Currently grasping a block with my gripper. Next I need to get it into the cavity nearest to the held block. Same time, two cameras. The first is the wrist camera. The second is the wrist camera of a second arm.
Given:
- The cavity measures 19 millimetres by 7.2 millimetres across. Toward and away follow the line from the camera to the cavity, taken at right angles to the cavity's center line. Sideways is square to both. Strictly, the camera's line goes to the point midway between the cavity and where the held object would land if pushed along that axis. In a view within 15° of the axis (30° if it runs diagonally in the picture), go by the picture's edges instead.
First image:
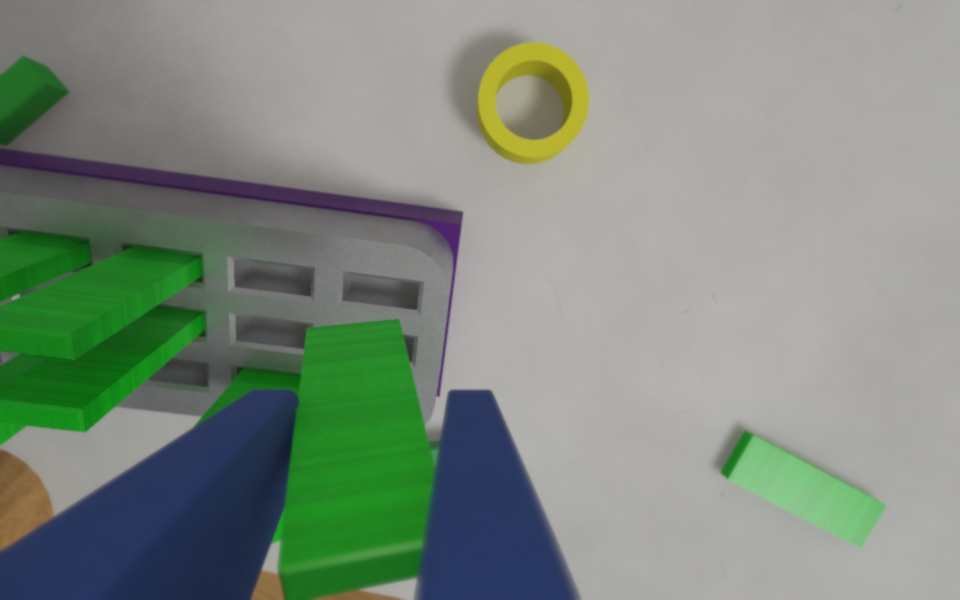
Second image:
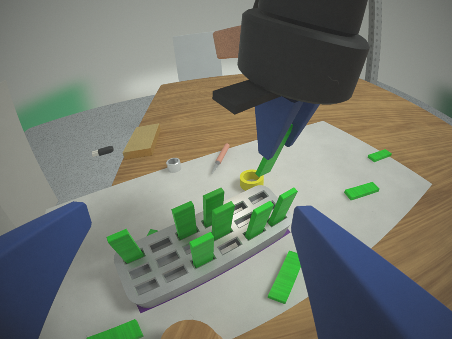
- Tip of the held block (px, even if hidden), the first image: (355, 334)
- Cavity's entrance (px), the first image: (379, 293)
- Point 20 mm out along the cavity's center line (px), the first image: (363, 326)
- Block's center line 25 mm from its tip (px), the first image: (359, 409)
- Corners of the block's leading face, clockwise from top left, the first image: (310, 328), (396, 320), (397, 339), (312, 348)
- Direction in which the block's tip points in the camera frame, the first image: [-0.23, -0.39, 0.89]
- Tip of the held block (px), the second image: (262, 173)
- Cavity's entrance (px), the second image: (258, 197)
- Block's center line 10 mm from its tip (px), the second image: (266, 165)
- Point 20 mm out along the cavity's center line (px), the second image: (262, 185)
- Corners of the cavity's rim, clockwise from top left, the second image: (249, 198), (263, 190), (267, 195), (253, 203)
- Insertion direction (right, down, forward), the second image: [-0.06, 0.67, 0.74]
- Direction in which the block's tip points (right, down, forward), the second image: [-0.27, 0.73, 0.63]
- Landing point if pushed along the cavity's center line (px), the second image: (256, 193)
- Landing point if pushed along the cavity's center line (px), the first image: (384, 278)
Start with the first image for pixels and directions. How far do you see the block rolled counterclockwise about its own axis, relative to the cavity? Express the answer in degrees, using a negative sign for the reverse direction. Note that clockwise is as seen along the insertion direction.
8
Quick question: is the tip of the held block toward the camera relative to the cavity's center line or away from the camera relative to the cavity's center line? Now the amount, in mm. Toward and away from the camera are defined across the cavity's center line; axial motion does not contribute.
Toward, 4.2 mm
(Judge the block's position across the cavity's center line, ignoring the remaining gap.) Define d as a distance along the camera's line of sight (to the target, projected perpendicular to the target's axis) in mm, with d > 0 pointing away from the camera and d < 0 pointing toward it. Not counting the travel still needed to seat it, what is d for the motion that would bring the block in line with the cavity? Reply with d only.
4.2
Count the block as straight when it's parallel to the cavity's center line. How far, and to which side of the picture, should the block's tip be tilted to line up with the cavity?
13° to the right
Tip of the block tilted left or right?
Left
